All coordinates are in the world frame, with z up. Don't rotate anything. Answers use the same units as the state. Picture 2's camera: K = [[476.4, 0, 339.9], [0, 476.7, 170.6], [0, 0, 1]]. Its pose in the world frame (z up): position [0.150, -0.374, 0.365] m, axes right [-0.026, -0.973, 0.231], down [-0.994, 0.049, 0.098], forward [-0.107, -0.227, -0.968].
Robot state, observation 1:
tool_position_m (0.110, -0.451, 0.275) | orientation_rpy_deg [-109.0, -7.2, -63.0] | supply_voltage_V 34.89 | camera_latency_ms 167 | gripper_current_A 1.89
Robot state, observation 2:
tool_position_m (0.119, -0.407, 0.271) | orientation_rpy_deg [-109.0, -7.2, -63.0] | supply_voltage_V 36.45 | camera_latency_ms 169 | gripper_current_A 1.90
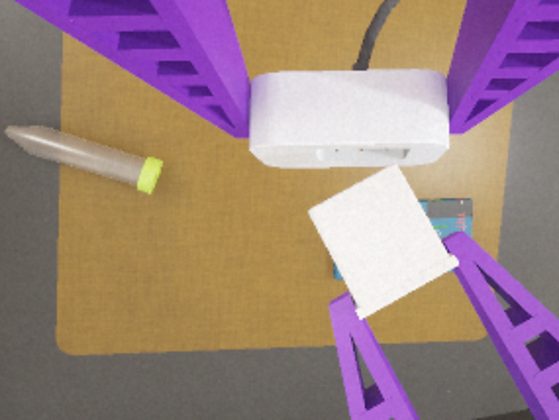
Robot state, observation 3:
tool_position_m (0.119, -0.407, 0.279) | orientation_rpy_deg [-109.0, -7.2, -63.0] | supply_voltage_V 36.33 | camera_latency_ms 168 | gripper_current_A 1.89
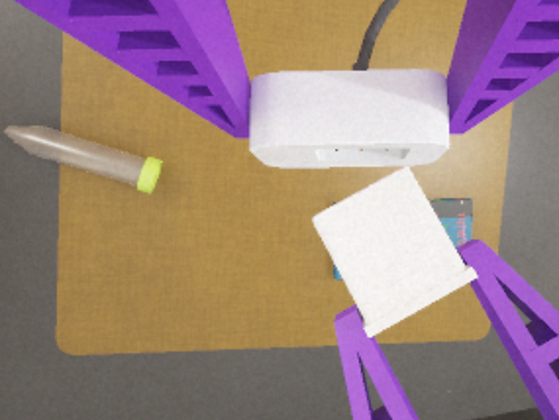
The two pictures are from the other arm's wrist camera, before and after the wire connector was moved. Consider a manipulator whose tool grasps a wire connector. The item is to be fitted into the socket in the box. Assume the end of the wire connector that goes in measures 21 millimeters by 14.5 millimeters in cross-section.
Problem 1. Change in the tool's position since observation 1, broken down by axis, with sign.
(0.009, 0.044, 0.004)
